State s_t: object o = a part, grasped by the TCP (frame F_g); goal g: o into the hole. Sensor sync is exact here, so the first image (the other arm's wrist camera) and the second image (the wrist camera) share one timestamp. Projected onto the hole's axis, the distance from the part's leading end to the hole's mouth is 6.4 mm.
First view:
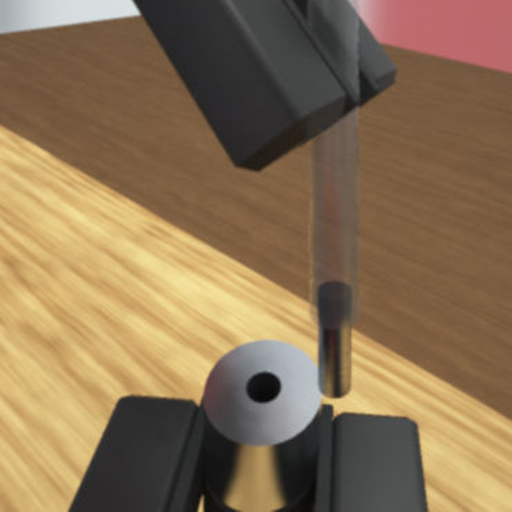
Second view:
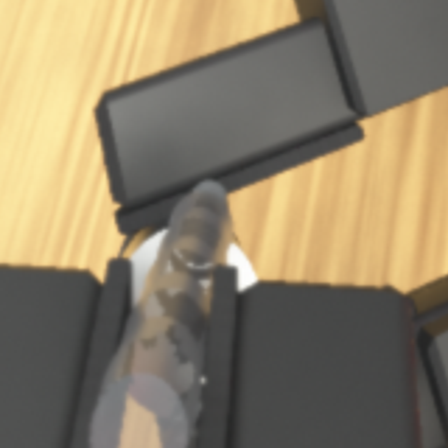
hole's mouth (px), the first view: [263, 387]
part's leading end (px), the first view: [334, 386]
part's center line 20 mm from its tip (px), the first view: [334, 233]
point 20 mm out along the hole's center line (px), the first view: [267, 261]
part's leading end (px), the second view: [209, 204]
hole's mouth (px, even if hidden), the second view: [185, 319]
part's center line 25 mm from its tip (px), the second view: [185, 280]
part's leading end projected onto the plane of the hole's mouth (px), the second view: [206, 196]
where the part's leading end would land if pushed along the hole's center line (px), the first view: [332, 427]
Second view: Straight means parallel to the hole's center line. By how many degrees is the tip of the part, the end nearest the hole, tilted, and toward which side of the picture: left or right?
7° to the right
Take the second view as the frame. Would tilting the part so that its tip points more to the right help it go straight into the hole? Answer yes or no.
no
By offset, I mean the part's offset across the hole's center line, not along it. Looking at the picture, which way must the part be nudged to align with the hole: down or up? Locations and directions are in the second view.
Down
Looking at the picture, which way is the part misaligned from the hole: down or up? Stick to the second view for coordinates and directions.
Up
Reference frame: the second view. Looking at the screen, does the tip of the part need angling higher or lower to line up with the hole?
Lower
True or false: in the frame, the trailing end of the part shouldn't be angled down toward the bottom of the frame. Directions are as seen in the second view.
True
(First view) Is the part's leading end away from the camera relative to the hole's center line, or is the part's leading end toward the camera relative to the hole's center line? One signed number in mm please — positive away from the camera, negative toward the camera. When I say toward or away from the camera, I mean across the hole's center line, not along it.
-5.6
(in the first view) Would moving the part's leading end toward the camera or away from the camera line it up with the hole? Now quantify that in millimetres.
5.6 mm away
